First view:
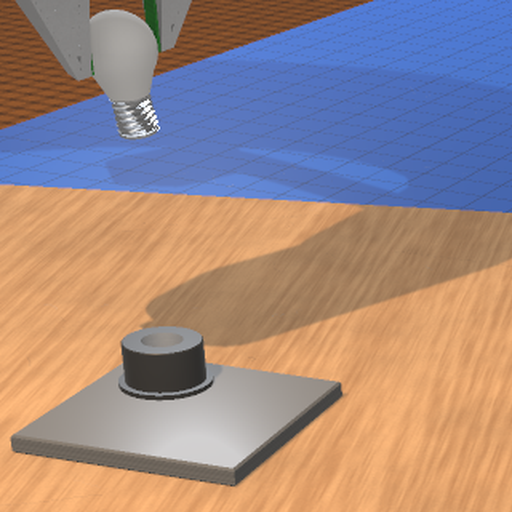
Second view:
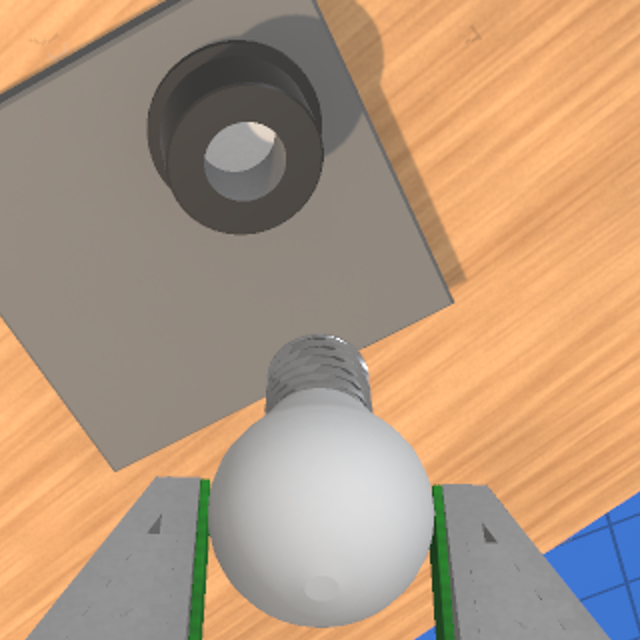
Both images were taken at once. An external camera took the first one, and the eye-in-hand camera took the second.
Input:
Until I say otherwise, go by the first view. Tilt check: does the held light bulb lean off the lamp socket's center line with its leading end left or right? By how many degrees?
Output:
right, 8 degrees

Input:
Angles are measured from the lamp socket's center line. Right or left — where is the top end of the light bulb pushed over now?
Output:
It is pushed over to the left.

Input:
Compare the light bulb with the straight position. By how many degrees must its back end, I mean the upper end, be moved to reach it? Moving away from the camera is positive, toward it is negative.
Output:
+5°

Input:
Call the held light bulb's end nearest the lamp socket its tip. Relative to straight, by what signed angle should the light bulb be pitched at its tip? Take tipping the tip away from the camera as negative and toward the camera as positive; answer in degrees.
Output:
+5°

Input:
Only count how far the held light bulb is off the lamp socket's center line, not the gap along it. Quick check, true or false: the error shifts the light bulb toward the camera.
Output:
False

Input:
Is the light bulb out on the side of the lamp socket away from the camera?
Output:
Yes
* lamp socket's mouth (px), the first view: (162, 339)
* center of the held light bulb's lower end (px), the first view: (139, 132)
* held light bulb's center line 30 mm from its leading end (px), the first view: (114, 34)
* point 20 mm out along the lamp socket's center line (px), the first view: (156, 279)
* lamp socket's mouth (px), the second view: (245, 162)
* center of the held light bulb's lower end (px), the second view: (317, 376)
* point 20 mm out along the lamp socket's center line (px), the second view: (263, 215)
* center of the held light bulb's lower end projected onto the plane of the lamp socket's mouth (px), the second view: (244, 157)
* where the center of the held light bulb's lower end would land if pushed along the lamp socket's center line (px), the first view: (160, 339)

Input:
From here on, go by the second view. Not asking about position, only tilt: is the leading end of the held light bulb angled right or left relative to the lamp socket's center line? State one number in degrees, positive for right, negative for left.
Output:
9

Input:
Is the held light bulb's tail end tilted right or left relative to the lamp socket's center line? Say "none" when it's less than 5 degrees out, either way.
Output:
left
